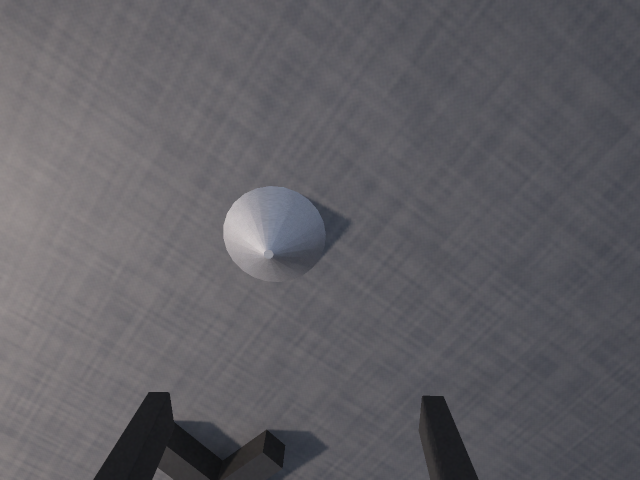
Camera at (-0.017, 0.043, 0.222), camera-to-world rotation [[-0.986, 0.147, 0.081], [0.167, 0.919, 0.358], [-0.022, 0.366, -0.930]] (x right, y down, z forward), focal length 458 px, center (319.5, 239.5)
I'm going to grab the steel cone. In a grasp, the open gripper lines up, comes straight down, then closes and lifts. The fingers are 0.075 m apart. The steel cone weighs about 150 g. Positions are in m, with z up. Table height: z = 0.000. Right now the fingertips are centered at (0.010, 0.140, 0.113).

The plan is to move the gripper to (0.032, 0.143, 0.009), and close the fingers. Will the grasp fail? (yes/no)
yes

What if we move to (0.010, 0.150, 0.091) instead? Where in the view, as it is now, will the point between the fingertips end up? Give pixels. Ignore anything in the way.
(305, 392)

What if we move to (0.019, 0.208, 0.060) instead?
(311, 449)

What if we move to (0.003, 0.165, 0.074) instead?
(330, 392)

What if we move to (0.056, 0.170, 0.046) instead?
(221, 372)

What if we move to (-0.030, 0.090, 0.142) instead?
(434, 298)

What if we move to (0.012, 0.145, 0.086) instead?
(297, 372)

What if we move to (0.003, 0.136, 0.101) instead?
(315, 375)
